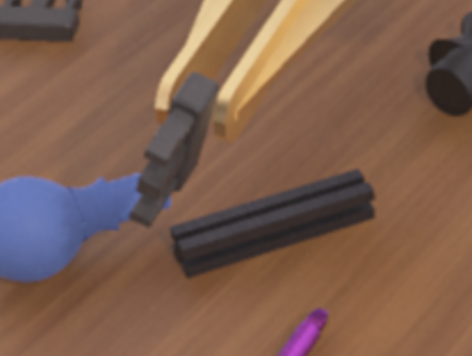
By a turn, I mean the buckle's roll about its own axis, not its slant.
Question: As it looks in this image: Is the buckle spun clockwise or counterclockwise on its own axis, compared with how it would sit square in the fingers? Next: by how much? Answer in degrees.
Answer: 17° clockwise

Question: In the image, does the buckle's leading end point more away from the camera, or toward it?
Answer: Toward

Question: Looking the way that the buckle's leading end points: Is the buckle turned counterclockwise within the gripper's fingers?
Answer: Yes
